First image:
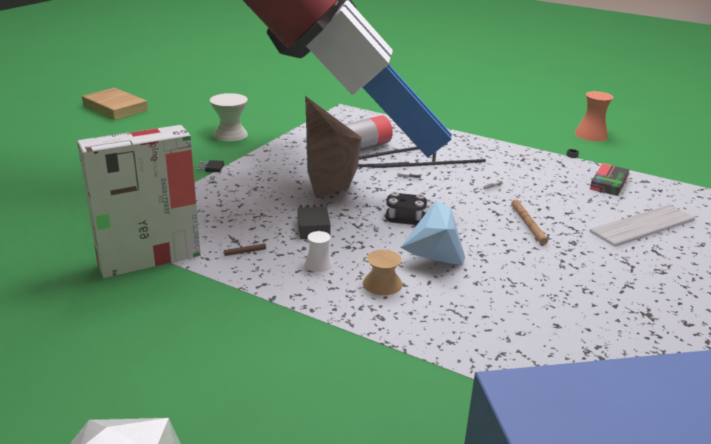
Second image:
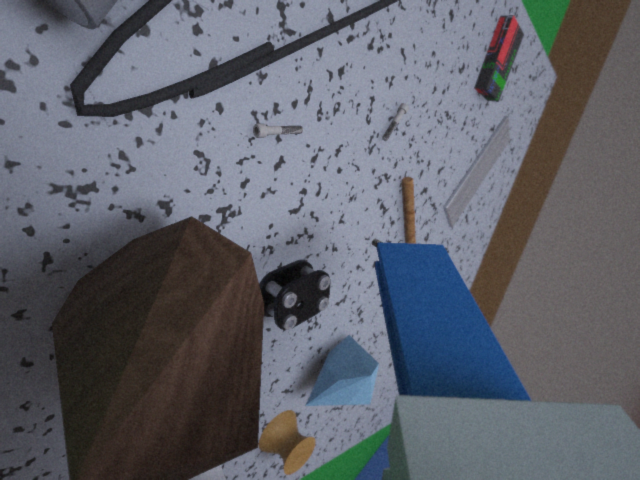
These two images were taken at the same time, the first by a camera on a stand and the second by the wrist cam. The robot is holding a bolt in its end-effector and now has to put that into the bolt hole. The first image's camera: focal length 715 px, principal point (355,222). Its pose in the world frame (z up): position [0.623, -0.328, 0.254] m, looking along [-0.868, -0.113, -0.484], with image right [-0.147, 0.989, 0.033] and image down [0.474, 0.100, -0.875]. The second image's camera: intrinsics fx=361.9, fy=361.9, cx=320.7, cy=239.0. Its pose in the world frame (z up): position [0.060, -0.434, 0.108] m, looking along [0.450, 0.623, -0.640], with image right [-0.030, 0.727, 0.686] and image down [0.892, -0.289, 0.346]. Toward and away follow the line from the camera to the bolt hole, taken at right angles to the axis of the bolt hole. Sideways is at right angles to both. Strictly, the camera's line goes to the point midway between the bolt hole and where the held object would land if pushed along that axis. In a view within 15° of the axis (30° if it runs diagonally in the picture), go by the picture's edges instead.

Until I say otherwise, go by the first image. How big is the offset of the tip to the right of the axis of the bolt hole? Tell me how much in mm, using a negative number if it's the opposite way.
20.4
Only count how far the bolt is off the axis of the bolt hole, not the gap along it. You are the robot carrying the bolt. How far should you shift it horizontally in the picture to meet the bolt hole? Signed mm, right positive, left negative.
-20.4 mm
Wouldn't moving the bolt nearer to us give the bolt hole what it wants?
Yes
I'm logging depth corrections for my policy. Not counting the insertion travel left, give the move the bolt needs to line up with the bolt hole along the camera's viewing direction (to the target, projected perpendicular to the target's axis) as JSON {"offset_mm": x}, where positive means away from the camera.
{"offset_mm": -30.6}
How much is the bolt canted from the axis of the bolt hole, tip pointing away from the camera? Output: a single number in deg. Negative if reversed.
6
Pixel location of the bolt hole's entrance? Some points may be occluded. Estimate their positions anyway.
(403,200)
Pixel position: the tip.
(433,161)
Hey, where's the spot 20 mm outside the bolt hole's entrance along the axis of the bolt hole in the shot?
(404,175)
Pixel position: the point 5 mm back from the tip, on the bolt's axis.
(434,155)
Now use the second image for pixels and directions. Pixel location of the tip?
(373,241)
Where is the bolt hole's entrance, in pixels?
(300,305)
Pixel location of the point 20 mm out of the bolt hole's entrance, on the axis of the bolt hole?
(334,329)
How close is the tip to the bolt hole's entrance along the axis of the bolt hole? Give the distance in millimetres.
19.6 mm
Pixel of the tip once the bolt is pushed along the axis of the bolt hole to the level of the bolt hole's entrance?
(336,224)
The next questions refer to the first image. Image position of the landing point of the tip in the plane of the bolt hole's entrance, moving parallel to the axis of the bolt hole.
(431,184)
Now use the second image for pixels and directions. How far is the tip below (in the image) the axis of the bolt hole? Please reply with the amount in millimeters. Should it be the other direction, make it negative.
-36.3
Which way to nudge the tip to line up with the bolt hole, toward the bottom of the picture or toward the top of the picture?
Down
